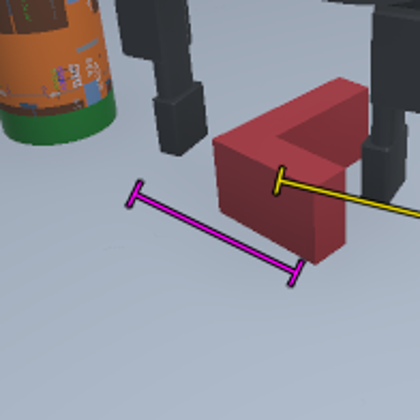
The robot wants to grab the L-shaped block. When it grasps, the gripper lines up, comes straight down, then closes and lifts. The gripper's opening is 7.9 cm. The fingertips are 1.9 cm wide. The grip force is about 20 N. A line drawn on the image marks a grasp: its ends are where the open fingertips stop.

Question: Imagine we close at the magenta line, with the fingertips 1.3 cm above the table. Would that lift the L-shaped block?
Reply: No.
